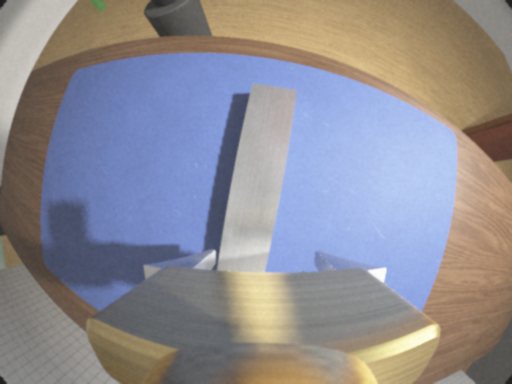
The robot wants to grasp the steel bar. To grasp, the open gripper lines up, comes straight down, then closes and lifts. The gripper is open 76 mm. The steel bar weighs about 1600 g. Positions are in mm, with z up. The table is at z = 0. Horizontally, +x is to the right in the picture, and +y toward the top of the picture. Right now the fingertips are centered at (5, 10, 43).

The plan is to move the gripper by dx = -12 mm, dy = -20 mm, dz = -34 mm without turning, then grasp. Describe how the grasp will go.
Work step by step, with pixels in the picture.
Open fingertips: (213, 264) and (292, 266)
Their height above the table: 9 mm
Way in: clear.
The fingers overlap it by 11 mm from their tips.
Width at the pads: 43 mm
Once gripped, the pads press on it about 5° from head-on.
Weight: about 1600 g
Center of mass: (252, 212), 53 mm horizontally from the middle of where it's gripped
That's more twist than the pads can resist.
Answer: It swings in the fingers, since they grip too far from its center of mass.

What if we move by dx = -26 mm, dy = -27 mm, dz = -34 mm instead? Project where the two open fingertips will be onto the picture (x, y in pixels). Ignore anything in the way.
(199, 269) and (277, 273)

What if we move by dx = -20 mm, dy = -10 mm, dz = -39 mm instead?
(206, 252) and (284, 255)

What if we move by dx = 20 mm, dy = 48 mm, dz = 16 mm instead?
(237, 194) and (349, 195)
